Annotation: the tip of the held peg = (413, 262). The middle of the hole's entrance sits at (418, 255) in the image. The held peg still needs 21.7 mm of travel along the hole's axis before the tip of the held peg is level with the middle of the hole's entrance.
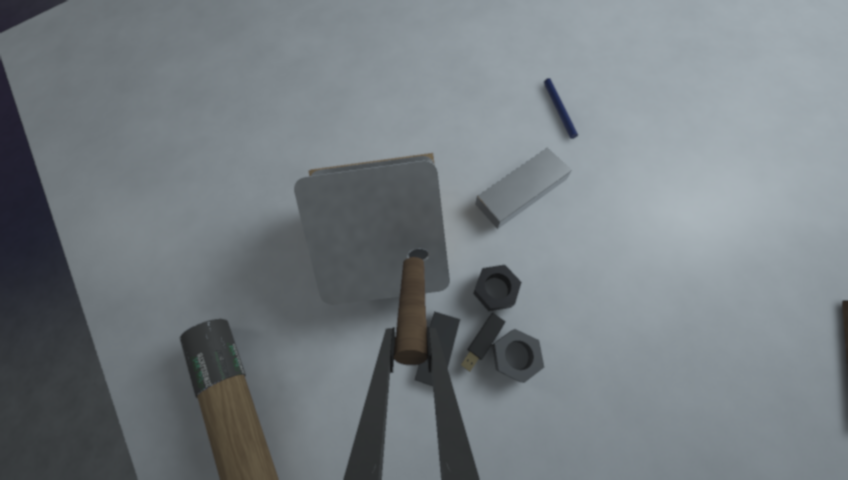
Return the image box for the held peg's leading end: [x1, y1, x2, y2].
[403, 257, 423, 268]
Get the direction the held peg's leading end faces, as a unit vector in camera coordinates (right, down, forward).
[0.01, -0.33, 0.94]
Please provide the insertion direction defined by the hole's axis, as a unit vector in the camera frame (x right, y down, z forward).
[-0.01, -0.30, 0.95]
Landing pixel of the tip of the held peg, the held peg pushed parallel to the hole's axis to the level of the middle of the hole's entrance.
(413, 250)
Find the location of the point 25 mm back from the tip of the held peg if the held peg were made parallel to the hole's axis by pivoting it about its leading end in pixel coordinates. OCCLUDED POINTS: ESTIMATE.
(413, 280)
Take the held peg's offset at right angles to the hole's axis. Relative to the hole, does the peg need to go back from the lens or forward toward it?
Back from the lens, 3.6 mm.
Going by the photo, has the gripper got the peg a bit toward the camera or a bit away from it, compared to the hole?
A bit toward the camera, 3.6 mm.
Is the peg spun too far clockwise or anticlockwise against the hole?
clockwise
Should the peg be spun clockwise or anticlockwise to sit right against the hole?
anticlockwise
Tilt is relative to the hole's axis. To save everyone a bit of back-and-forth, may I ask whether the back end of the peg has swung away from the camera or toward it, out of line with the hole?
Away
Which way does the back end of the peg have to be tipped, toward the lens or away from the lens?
Toward the lens
